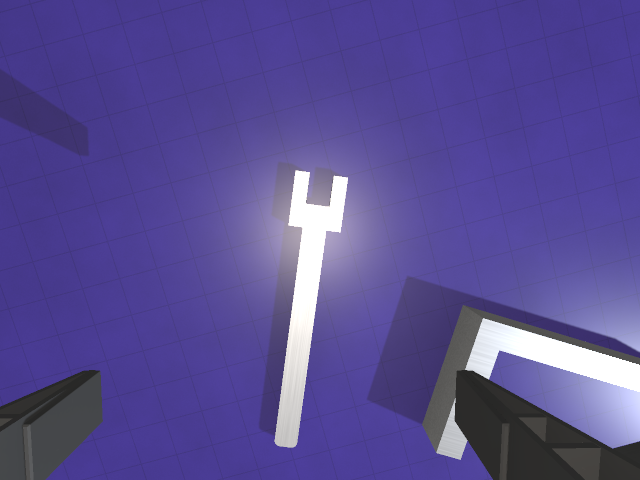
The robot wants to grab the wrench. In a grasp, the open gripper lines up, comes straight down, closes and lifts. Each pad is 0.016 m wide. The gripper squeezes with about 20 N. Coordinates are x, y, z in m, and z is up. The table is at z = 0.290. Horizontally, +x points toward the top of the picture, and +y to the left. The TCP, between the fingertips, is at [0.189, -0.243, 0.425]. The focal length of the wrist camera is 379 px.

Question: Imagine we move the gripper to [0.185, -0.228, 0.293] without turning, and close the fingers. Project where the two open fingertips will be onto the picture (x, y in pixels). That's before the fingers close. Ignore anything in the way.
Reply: [193, 301] and [357, 301]

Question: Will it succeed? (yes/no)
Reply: yes
